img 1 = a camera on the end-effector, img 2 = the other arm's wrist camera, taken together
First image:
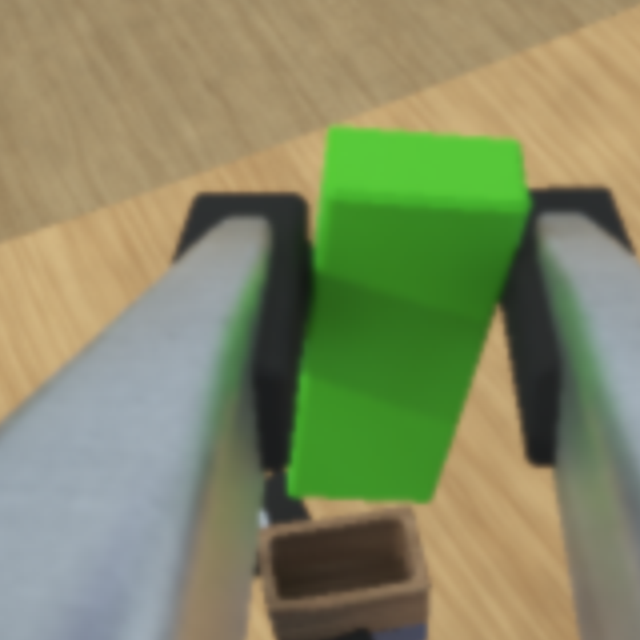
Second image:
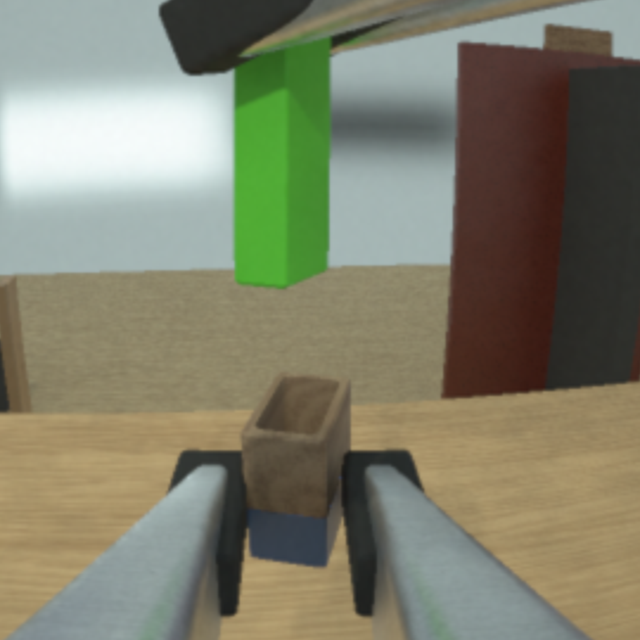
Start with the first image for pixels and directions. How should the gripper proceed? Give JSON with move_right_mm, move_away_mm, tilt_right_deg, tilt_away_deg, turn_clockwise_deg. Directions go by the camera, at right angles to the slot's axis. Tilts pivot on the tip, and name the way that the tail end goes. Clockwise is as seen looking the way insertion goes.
{"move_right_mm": -3.2, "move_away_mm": -3.2, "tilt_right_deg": -7, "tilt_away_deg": -1, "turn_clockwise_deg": -10}

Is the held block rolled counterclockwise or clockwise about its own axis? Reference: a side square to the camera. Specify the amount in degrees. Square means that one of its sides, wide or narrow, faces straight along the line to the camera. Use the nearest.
11° counterclockwise

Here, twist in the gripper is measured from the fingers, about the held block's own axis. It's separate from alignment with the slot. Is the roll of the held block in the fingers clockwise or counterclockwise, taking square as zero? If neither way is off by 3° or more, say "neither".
neither
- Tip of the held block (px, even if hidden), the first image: (360, 471)
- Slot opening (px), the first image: (341, 558)
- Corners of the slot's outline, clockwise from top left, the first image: (266, 536), (402, 515), (417, 580), (277, 602)
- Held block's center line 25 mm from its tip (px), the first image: (386, 356)
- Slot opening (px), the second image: (299, 403)
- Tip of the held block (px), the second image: (283, 277)
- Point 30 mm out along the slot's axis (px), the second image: (294, 210)
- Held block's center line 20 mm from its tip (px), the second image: (284, 143)
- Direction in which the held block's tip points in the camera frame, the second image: [-0.01, 0.98, 0.19]
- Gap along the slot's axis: 18.9 mm
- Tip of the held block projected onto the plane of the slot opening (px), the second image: (287, 391)
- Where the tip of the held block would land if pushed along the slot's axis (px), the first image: (364, 534)
